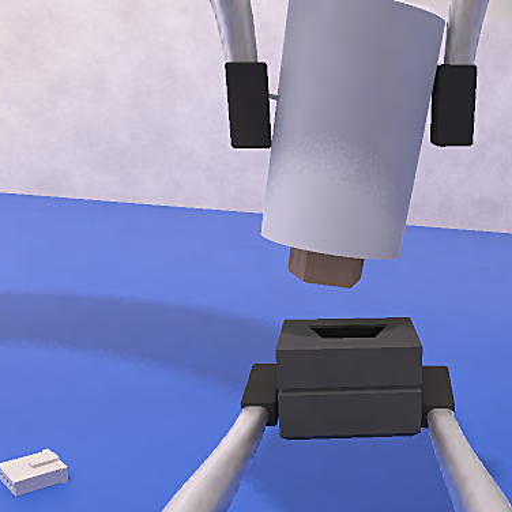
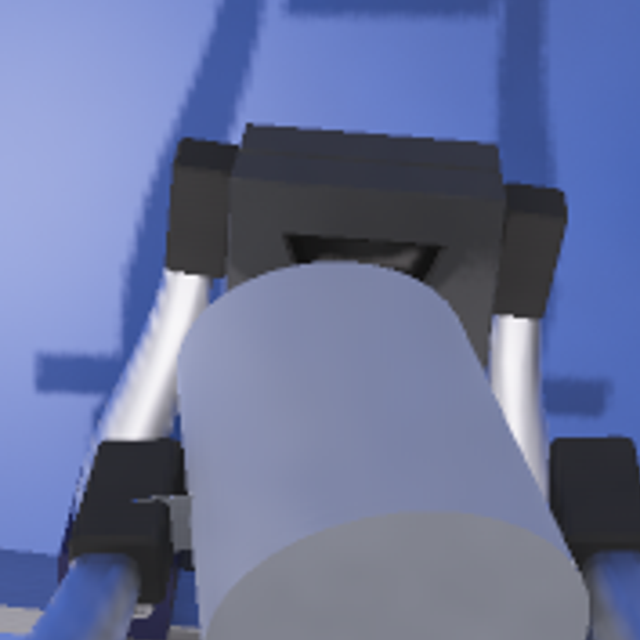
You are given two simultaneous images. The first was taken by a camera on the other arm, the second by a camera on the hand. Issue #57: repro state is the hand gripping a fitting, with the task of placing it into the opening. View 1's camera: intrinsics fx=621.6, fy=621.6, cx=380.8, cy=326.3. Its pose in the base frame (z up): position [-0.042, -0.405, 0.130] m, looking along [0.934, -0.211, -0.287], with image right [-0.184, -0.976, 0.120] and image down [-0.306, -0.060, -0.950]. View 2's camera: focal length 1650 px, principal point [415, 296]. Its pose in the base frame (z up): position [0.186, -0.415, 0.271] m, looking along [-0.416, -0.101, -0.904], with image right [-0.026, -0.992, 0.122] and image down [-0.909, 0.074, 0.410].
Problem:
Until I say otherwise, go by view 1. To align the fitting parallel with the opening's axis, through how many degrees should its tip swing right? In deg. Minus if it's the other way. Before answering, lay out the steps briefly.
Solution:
Tip at [325, 280]
50 mm back along its center line: [361, 57]
If it were straight, that would be at [319, 53]
The difference has a component of 41.0 px right
At about 4.65 px/mm, that's 41.0 / 4.65 = 8.8 mm
Its rear end leans asin(8.8 / 50) = 10° that way, so its tip points left
Answer: +10
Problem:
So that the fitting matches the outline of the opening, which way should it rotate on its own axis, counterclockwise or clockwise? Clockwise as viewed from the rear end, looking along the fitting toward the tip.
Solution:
clockwise
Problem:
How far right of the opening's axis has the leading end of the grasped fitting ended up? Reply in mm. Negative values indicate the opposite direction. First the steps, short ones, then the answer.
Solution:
Tip at [325, 280], opening at [348, 331]
Gap along the axis ≈ 13.0 mm
Pushed straight in, it lands at [327, 332]
Its miss has a component of 21.4 px left
Scale that way ≈ 4.08 px/mm
Offset = 21.4 / 4.08 = 5.2 mm
Answer: -5.2
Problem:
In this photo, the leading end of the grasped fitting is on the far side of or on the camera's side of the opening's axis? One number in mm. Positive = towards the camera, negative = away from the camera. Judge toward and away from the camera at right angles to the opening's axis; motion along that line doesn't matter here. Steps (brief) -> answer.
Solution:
View 1: tip at [325, 280], opening at [348, 331]
View 2: tip at [313, 327], opening at [361, 279]
Let g be the gap along the axis, d the offset away from view 1's camera, and s the offset to the right in view 1
s ≈ -5.2 mm
In view 1 it looks 12.1 mm out along the axis: 0.96 g + 0.3 d + 0.01 s = 12.1
In view 2 it looks 5.9 mm out along the axis: 0.39 g - 0.92 d + 0.01 s = 5.9
Solving: g = 13.0 mm, d = -1.0 mm
Answer: +1.0
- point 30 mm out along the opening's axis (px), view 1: [346, 208]
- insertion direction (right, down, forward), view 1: [0.00, 0.96, 0.29]
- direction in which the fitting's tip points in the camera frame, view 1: [-0.18, 0.94, 0.29]
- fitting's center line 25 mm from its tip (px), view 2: [343, 432]
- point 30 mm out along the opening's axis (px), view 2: [354, 387]
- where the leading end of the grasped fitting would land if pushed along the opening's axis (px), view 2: [318, 283]
